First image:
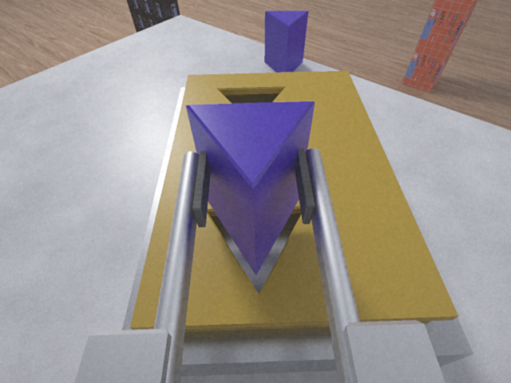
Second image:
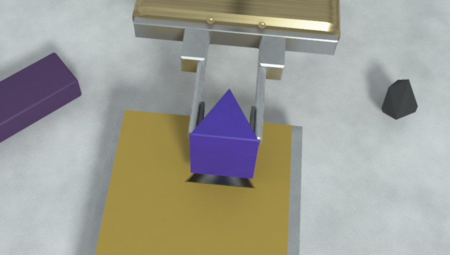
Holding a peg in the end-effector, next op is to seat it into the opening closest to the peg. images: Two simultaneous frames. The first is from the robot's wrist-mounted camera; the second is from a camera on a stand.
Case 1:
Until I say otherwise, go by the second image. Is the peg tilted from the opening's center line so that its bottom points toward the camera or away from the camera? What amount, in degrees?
0.1° away
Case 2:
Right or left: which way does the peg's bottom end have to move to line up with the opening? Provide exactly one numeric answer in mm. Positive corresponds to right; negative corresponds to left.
-0.8
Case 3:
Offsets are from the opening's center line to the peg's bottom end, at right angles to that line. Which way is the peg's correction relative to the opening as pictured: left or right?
Left
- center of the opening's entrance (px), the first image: (256, 233)
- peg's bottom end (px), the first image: (254, 222)
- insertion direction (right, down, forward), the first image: [0.01, 0.64, 0.77]
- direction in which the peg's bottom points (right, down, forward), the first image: [0.01, 0.64, 0.77]
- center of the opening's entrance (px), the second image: (221, 166)
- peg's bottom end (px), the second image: (223, 160)
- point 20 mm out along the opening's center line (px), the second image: (222, 151)
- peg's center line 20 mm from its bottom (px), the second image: (224, 145)
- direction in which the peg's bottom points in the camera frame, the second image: [-0.04, 0.51, 0.86]
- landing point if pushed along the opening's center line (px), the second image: (222, 166)
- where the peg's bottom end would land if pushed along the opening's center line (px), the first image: (254, 233)
